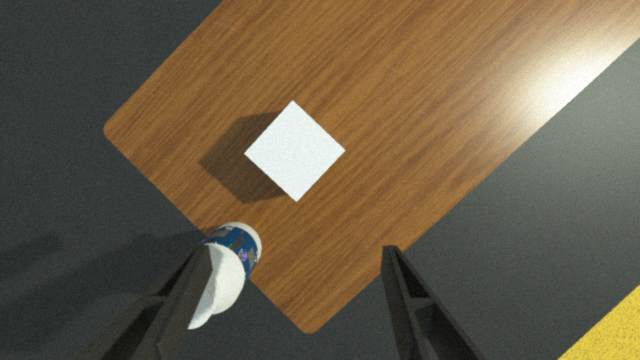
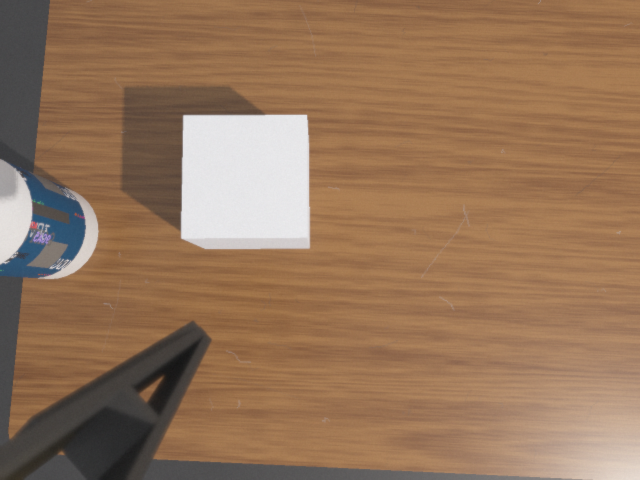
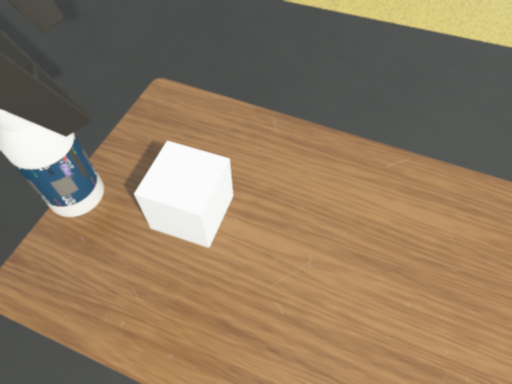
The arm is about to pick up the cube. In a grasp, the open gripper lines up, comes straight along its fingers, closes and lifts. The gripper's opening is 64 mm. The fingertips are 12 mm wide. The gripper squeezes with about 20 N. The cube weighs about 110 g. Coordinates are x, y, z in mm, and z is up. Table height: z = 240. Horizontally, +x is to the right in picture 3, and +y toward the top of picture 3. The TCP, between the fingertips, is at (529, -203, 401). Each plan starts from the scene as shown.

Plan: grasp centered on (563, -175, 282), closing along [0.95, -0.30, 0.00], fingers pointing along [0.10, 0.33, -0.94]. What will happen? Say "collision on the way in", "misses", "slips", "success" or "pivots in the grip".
success

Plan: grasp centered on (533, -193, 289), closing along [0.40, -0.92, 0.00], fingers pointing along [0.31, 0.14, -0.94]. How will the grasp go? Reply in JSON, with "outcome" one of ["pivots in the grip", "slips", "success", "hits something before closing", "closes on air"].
{"outcome": "slips"}

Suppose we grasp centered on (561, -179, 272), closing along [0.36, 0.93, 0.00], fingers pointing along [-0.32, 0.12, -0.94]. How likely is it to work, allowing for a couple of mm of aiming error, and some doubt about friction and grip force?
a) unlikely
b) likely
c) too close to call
b

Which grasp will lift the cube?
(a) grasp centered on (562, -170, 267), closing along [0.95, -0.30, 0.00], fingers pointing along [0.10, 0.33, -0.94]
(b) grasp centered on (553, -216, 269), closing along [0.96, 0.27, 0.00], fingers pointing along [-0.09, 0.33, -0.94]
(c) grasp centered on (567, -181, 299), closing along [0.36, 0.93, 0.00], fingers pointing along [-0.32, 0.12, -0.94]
(a)

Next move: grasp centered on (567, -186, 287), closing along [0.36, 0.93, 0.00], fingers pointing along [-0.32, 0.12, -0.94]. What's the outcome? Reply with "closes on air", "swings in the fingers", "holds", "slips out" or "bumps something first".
holds

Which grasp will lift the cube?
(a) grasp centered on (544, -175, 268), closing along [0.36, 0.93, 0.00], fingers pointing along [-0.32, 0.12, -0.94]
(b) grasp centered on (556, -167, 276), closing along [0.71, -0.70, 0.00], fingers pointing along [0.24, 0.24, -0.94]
(a)

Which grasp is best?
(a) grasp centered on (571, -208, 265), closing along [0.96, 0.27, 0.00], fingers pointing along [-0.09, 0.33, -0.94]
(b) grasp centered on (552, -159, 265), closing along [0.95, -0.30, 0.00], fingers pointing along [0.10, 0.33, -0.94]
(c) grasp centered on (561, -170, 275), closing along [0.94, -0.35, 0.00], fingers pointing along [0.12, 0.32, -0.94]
(c)
